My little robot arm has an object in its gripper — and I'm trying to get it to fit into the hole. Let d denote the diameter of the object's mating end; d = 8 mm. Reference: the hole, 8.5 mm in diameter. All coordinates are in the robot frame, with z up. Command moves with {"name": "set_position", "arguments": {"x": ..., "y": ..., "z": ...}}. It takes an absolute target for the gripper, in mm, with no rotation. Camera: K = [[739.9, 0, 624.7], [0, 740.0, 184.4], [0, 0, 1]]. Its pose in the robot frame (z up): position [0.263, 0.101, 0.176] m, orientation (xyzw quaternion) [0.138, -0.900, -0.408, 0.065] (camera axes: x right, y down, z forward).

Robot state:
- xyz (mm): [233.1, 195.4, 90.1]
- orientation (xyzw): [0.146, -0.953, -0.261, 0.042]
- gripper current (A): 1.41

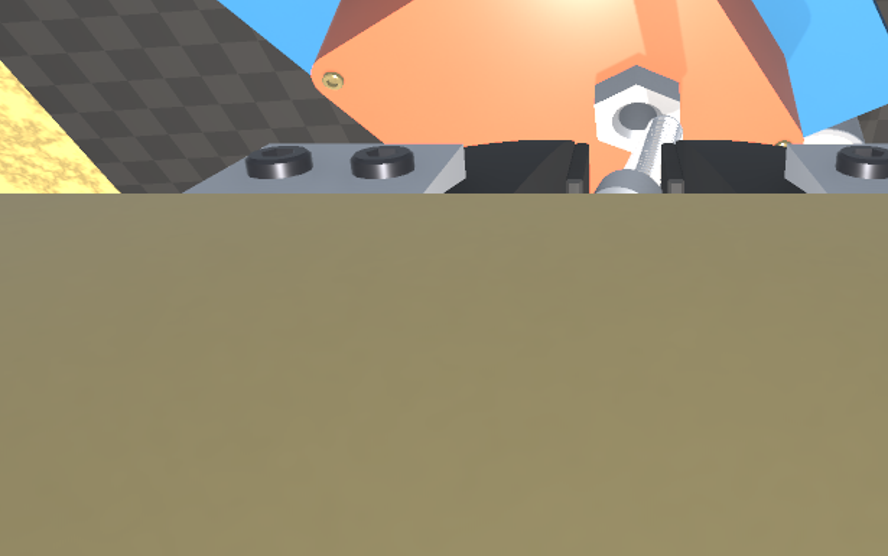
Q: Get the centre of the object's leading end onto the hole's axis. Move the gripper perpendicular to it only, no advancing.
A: {"name": "set_position", "arguments": {"x": 238.0, "y": 199.1, "z": 90.1}}
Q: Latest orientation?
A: [0.146, -0.953, -0.261, 0.042]
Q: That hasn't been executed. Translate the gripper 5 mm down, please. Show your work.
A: Now at [233.1, 195.4, 90.1]
Move by [0.0, 0.0, -5.0]
x: 233.1 + 0.0 = 233.1
y: 195.4 + 0.0 = 195.4
z: 90.1 - 5.0 = 85.1
Answer: {"name": "set_position", "arguments": {"x": 233.1, "y": 195.4, "z": 85.1}}
